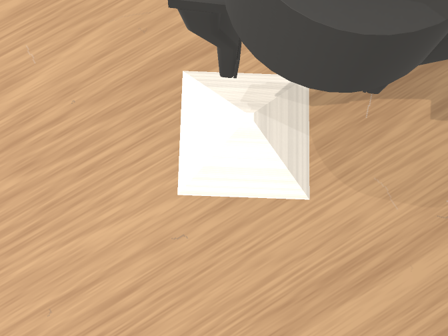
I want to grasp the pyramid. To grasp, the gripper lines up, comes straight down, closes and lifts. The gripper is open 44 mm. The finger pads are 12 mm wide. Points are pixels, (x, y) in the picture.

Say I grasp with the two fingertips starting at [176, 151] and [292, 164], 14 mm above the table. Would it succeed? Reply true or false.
false
